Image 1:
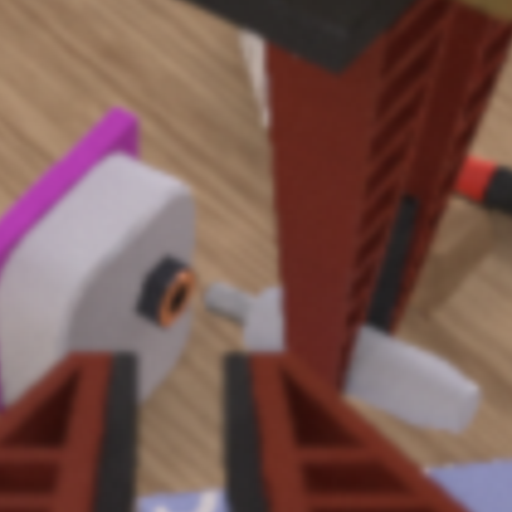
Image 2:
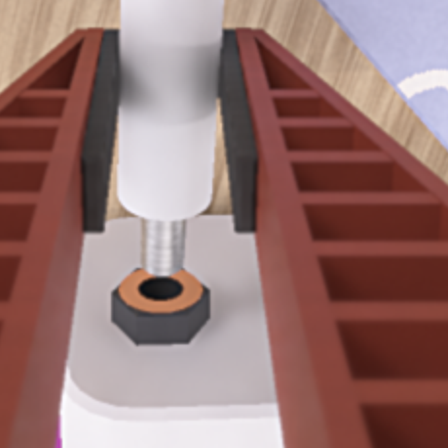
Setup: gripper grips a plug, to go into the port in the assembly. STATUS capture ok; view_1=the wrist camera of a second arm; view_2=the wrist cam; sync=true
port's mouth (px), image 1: [178, 298]
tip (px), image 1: [209, 294]
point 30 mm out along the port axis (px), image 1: [325, 373]
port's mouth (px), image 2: [160, 288]
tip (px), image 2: [162, 267]
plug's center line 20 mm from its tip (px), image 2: [167, 128]
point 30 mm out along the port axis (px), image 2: [160, 75]
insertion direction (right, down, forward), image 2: [0.00, 0.93, 0.37]
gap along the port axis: 6.3 mm
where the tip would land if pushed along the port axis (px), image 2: [162, 310]
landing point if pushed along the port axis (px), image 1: [178, 278]
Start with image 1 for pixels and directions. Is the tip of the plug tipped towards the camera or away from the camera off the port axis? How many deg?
6° away
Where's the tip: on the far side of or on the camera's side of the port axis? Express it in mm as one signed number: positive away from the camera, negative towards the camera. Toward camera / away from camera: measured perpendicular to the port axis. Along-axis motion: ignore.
-4.0
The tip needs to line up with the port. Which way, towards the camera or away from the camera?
away
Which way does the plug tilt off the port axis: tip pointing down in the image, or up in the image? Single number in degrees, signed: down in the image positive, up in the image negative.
2
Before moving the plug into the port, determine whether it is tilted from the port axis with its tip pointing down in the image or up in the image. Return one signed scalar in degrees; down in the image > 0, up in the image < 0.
2
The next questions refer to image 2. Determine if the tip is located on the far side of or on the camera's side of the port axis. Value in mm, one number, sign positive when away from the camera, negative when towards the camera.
-5.1
